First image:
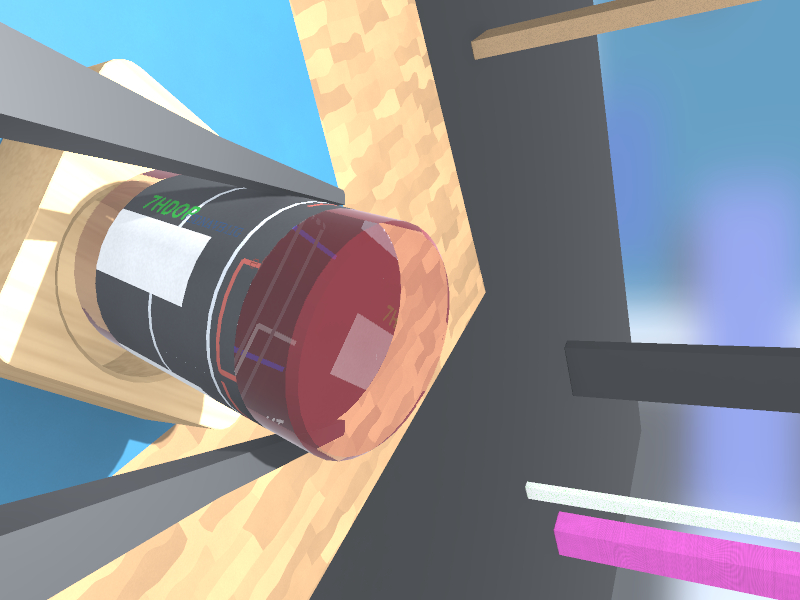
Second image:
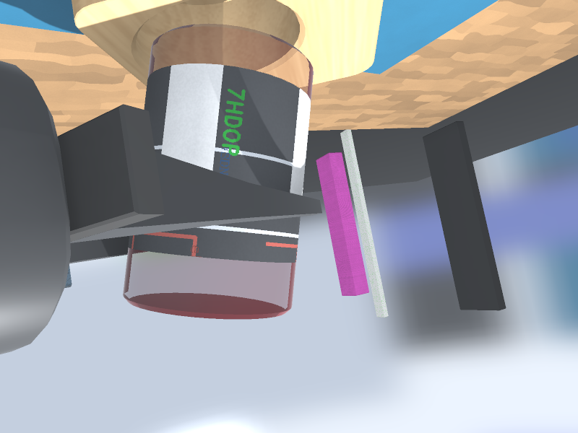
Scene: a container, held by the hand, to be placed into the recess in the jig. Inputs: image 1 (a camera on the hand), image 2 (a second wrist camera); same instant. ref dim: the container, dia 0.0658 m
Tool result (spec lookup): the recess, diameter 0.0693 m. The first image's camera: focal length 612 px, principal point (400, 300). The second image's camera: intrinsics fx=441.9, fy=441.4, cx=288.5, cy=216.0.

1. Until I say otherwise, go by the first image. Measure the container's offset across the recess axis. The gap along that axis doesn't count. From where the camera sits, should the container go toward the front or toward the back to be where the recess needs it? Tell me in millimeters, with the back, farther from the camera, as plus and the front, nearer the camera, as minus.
+1.8 mm
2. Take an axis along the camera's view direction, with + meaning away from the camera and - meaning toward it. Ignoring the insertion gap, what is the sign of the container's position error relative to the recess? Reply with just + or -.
-
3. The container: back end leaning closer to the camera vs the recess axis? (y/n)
yes
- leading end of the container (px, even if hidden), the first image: (165, 261)
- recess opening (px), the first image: (153, 282)
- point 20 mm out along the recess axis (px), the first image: (191, 281)
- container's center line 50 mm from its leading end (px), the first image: (259, 297)
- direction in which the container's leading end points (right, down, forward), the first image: [-0.79, -0.26, 0.56]
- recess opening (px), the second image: (221, 47)
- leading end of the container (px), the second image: (234, 61)
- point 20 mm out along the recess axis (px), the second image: (228, 92)
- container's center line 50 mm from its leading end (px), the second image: (222, 180)
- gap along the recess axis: 9.5 mm
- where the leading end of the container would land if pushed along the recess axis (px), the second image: (230, 39)
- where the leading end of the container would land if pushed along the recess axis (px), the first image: (147, 262)
